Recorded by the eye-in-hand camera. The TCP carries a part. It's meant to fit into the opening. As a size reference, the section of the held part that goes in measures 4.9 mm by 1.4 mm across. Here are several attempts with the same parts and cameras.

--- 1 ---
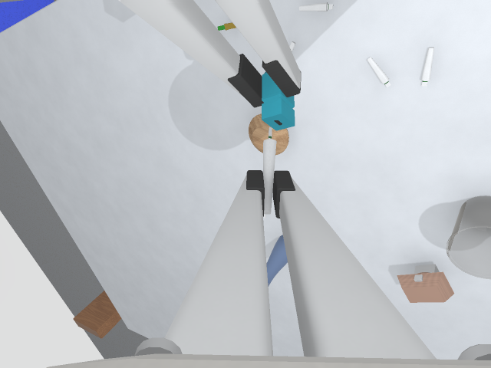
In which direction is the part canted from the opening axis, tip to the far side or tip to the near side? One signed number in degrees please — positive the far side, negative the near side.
0
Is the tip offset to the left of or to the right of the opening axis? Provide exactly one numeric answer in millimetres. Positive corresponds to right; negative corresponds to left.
-3.6
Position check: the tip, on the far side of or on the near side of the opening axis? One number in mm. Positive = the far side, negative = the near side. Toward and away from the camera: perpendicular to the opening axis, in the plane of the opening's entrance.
+0.8
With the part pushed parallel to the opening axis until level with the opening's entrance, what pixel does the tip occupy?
(270, 123)
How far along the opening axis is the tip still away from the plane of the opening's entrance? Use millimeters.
2.8 mm

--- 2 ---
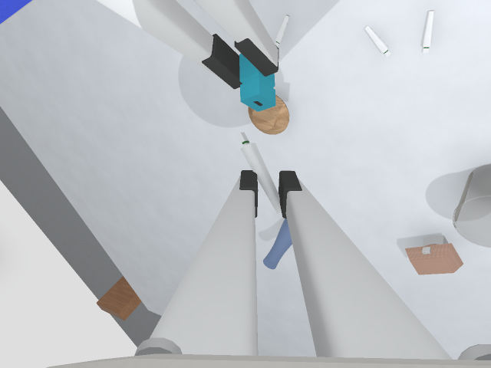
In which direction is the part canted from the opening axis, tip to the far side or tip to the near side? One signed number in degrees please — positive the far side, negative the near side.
-7
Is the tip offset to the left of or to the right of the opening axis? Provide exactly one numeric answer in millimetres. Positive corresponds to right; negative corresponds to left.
-7.7
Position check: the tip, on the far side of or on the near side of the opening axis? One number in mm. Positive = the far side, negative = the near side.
+2.3
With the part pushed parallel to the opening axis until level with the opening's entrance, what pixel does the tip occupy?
(240, 106)
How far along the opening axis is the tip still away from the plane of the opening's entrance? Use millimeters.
12.2 mm

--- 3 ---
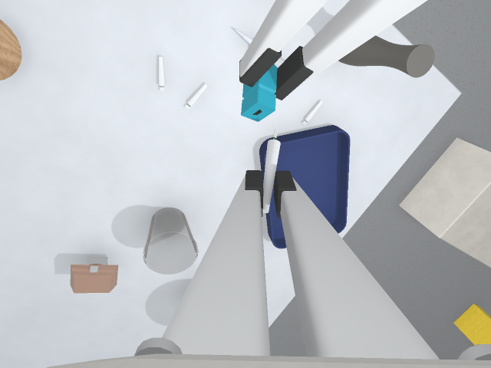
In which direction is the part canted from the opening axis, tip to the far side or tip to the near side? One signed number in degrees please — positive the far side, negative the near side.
+4
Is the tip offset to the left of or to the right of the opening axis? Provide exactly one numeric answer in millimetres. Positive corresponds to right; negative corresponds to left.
+8.3
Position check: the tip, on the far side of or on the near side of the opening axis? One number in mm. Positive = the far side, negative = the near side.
+4.9
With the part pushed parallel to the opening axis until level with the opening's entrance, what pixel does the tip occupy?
(276, 119)
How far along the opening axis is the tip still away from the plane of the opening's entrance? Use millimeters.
6.3 mm

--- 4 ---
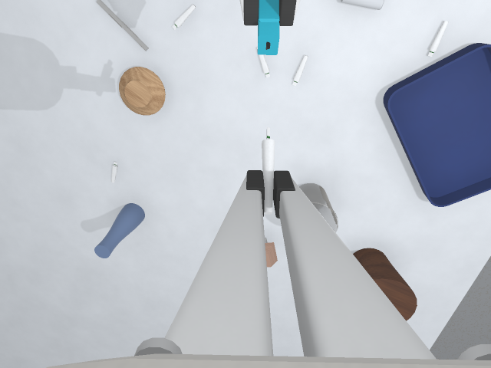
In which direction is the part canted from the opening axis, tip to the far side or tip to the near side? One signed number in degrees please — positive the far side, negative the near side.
0
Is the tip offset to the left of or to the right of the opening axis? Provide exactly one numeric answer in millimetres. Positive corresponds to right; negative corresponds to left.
0.0
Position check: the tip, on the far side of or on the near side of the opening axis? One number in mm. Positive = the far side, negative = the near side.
0.0
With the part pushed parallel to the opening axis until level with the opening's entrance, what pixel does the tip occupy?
(268, 45)
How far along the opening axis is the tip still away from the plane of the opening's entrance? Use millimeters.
43.7 mm

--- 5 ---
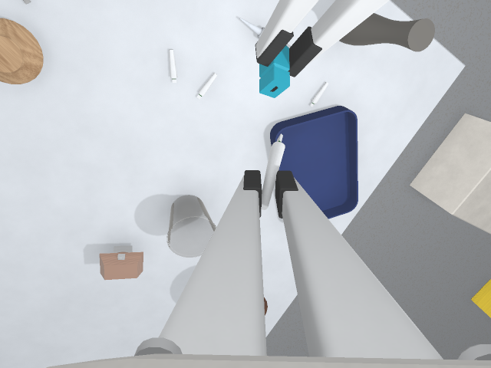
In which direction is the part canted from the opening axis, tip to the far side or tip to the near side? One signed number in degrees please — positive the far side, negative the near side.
+17
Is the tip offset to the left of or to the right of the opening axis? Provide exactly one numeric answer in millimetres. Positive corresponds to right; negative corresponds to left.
+2.5
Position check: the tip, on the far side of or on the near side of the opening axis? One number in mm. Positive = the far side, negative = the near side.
-3.8
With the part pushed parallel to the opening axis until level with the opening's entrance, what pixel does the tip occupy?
(279, 84)
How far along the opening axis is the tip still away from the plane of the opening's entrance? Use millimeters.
27.6 mm

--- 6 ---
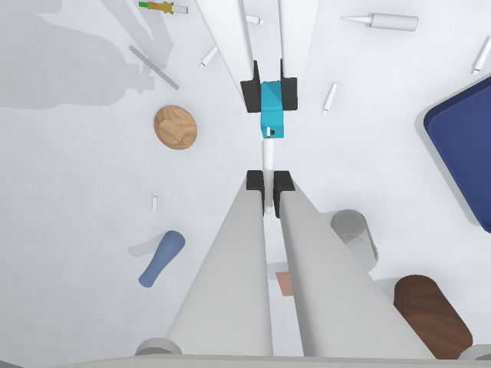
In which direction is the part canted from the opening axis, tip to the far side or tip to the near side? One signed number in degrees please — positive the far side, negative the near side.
-1
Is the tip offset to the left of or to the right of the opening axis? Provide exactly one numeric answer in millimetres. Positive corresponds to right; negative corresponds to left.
-1.9
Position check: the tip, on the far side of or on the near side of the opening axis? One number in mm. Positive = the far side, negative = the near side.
-8.5
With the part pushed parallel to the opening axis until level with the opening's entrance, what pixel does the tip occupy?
(268, 124)
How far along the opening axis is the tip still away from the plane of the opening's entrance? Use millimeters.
2.3 mm

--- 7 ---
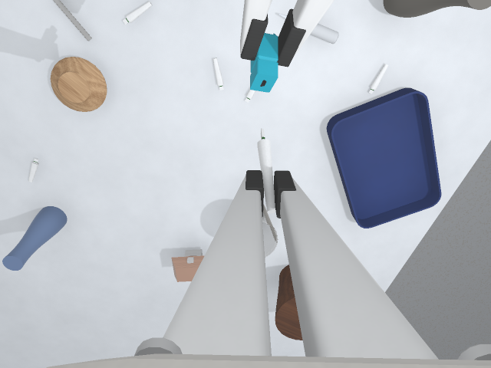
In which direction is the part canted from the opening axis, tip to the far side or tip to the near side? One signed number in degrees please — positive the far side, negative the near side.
+4
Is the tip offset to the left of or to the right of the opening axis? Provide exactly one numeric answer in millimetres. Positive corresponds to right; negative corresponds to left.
-0.4
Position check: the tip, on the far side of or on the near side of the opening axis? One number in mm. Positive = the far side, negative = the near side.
+1.2
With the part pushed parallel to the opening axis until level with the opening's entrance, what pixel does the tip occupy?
(262, 84)
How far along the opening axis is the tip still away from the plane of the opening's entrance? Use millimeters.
23.5 mm

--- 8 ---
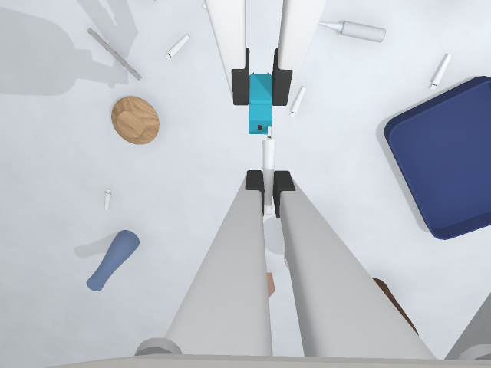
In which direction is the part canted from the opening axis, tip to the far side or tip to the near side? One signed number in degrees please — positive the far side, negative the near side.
-4
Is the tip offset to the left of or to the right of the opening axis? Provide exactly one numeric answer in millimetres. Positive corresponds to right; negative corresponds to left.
+4.3
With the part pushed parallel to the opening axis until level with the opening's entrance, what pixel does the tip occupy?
(269, 127)
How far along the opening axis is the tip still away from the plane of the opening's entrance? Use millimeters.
0.3 mm
